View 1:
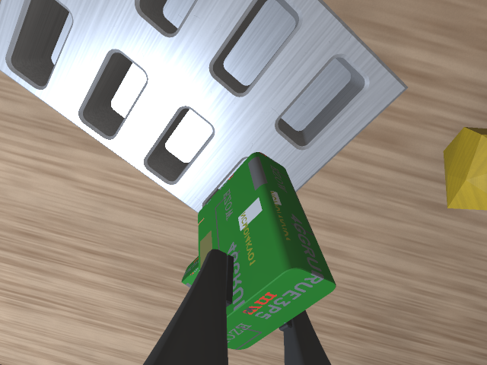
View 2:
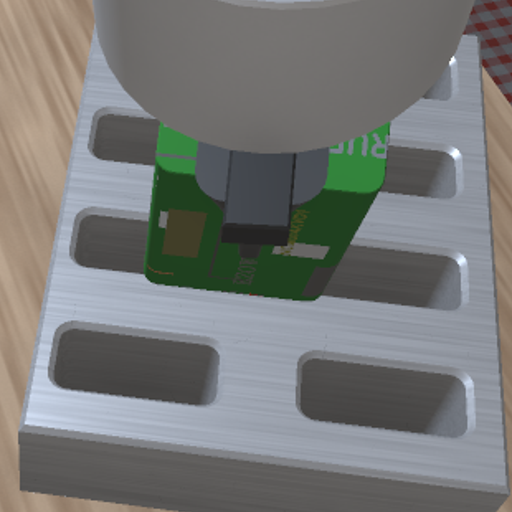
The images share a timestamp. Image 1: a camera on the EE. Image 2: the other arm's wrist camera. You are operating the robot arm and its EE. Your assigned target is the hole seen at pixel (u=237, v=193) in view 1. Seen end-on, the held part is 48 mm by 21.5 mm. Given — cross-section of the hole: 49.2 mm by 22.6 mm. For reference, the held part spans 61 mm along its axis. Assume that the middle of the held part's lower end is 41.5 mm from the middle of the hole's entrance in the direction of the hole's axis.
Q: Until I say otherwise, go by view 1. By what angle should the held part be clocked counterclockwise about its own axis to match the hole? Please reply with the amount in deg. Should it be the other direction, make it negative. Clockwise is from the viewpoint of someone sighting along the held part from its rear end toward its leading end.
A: 0

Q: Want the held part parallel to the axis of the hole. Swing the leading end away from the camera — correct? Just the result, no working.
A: Yes

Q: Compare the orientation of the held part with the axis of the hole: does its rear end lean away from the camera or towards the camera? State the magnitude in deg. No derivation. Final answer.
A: Away, 9°

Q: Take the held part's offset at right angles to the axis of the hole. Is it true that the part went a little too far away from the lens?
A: No

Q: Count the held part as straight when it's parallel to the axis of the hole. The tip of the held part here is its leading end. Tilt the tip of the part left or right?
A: Right
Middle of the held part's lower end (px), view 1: (240,194)
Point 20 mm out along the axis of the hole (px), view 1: (232,209)
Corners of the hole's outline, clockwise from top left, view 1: (247,156), (275,178), (228,225), (202,206)
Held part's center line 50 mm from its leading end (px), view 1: (258,286)
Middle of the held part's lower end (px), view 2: (235,255)
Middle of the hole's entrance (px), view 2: (137,363)
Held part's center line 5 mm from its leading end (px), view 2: (238,247)
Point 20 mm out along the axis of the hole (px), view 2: (143,320)
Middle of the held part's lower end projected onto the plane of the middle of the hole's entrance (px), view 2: (212,350)
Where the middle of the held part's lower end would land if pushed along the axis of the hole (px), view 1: (248,162)

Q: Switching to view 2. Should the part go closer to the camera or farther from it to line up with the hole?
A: Closer
